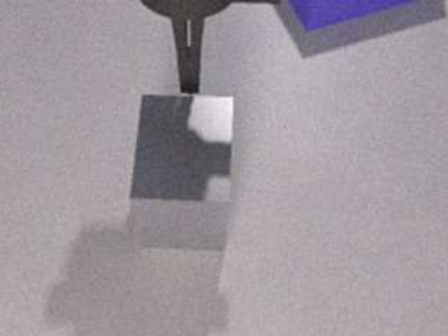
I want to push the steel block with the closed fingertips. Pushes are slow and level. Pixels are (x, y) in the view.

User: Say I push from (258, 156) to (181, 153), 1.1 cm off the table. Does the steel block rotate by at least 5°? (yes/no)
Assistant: yes

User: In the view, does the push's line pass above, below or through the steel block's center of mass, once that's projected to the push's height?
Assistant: Above it

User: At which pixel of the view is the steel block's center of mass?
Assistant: (184, 175)

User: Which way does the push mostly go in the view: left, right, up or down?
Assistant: left
